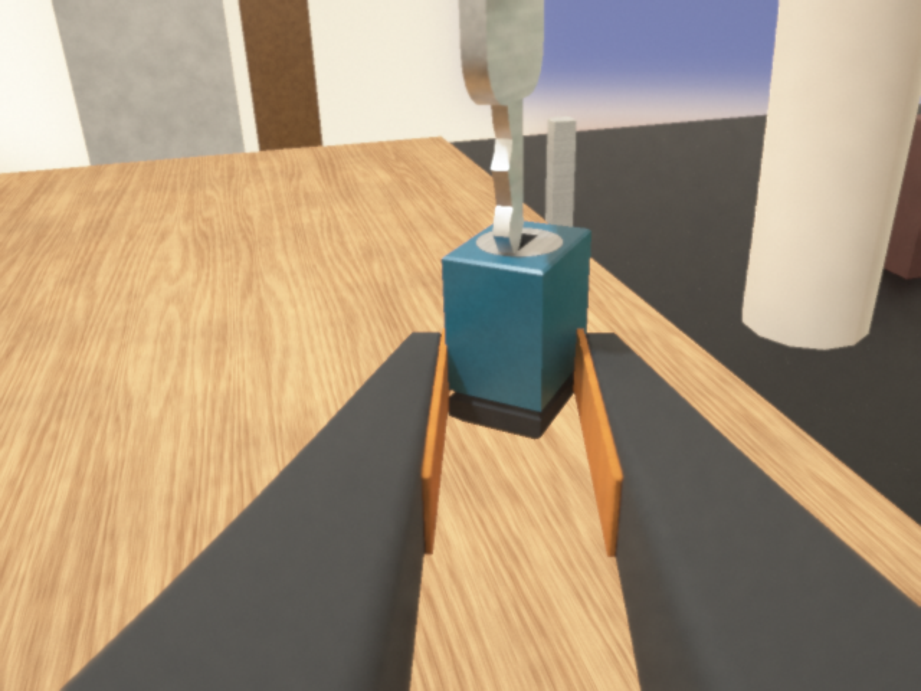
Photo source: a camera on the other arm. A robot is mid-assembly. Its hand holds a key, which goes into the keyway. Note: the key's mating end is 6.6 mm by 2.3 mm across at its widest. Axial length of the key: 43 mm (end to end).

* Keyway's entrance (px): (519, 241)
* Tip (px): (508, 250)
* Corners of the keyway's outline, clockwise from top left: (499, 248), (519, 233), (538, 235), (518, 251)
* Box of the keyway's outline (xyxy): [499, 233, 538, 251]
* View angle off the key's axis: 72°
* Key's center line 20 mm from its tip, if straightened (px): (507, 105)
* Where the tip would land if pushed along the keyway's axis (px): (508, 251)

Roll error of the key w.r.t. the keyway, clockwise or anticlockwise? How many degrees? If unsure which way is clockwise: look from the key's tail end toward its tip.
5° anticlockwise

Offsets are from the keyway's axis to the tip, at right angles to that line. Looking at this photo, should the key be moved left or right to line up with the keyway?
It should be moved right.

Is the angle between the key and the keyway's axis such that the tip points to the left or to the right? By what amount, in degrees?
0°

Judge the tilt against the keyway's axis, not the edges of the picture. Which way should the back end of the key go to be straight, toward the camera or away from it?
Toward the camera, by 2°.

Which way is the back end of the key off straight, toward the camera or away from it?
Away from the camera, by 2°.

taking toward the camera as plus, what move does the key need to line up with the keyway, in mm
-4.2 mm

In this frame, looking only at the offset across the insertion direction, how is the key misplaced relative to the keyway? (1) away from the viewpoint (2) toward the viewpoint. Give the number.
2
